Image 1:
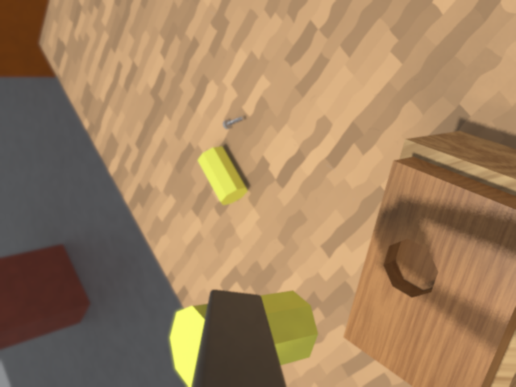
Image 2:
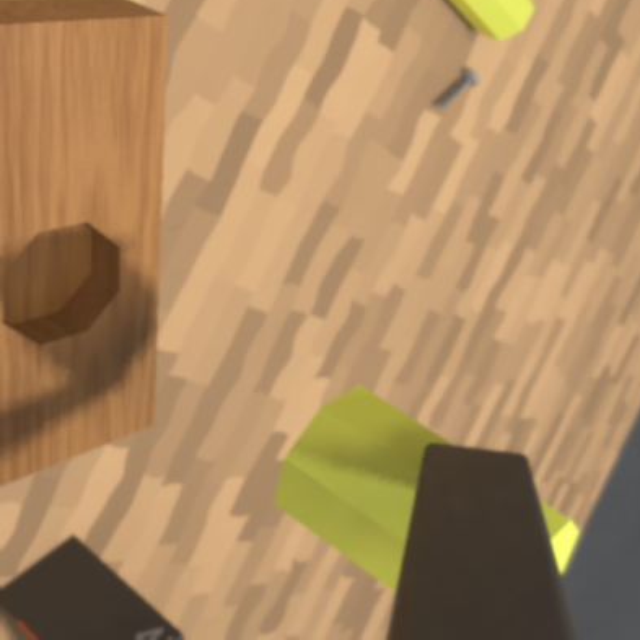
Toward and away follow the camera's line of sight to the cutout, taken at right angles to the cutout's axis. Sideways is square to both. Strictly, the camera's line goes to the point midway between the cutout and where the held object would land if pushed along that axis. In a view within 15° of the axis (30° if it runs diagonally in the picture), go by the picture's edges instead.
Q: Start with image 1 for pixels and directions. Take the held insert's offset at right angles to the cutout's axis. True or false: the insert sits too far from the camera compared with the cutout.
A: True
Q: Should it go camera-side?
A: Yes.
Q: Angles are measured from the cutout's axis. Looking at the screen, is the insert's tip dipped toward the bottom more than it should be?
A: Yes
